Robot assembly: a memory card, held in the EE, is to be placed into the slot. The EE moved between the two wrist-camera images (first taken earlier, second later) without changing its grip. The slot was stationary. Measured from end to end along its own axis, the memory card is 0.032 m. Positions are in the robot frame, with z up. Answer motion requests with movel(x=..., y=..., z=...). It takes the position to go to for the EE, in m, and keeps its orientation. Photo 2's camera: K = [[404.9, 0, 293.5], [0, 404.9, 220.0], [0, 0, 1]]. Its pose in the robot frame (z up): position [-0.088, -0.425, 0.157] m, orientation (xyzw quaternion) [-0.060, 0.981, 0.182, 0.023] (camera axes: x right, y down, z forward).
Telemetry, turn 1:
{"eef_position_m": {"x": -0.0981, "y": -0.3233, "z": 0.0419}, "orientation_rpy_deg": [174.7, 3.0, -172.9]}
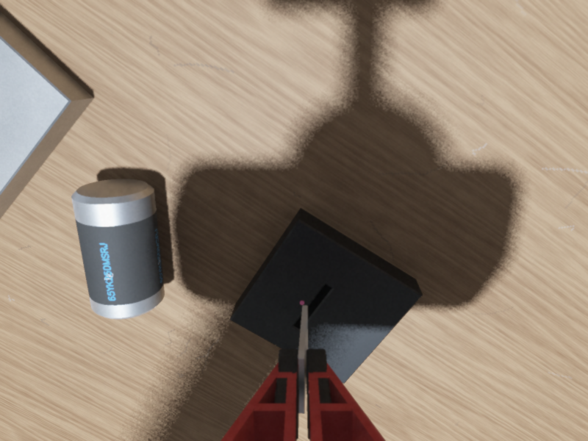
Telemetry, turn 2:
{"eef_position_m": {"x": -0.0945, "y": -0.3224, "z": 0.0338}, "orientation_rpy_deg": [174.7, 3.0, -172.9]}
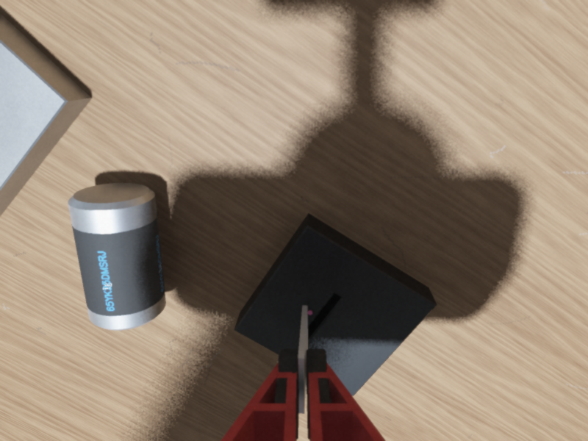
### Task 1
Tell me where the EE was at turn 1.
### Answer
{"x": -0.0981, "y": -0.3233, "z": 0.0419}
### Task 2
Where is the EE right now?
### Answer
{"x": -0.0945, "y": -0.3224, "z": 0.0338}
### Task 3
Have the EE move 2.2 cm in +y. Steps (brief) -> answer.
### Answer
Now at {"x": -0.0945, "y": -0.3224, "z": 0.0338}
Move by {"x": 0.0000, "y": 0.0220, "z": 0.0000}
x: -0.0945 + 0.0000 = -0.0945
y: -0.3224 + 0.0220 = -0.3004
z: 0.0338 + 0.0000 = 0.0338
=> movel(x=-0.0945, y=-0.3004, z=0.0338)
